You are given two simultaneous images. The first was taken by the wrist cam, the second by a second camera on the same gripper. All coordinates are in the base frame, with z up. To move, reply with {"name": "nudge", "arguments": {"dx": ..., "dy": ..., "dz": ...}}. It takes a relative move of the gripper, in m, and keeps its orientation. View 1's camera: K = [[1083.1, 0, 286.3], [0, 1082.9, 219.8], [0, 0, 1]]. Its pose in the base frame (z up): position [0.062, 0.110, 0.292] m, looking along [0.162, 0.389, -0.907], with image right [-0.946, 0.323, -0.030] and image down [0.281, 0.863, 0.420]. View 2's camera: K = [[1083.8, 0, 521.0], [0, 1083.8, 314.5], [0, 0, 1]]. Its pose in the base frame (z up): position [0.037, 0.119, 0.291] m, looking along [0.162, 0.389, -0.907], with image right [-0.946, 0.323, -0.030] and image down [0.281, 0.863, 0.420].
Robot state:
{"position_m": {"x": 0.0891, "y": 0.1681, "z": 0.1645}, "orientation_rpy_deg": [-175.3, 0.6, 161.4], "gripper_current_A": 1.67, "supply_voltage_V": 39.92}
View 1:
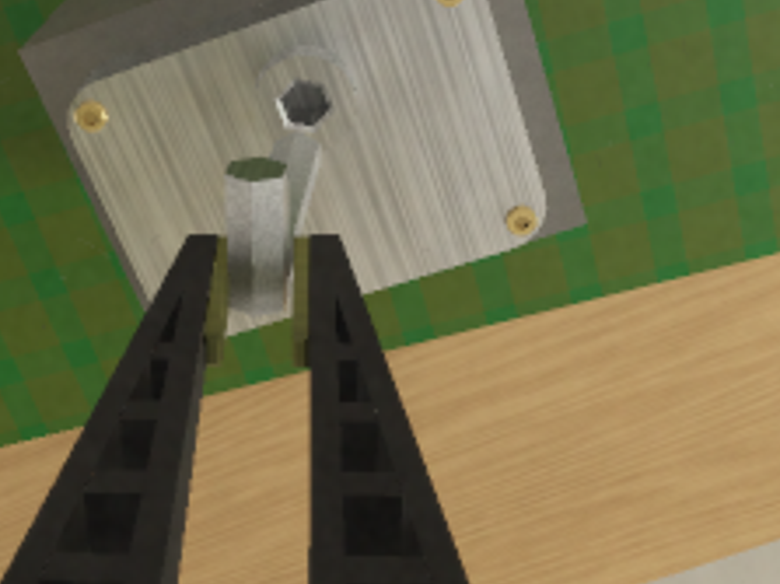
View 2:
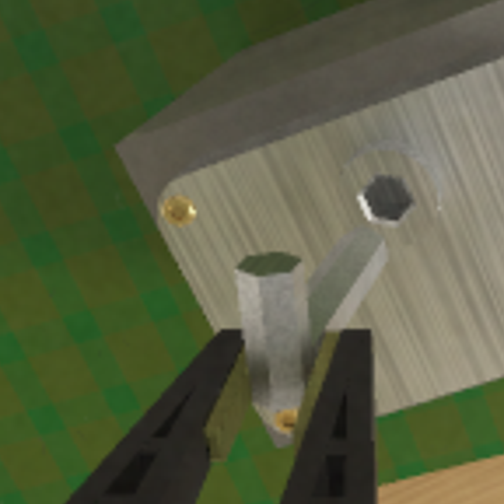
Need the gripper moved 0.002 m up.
{"name": "nudge", "arguments": {"dx": 0.0000, "dy": 0.0000, "dz": 0.0020}}
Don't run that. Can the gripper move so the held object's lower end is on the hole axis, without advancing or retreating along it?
{"name": "nudge", "arguments": {"dx": -0.0013, "dy": -0.0012, "dz": 0.0000}}
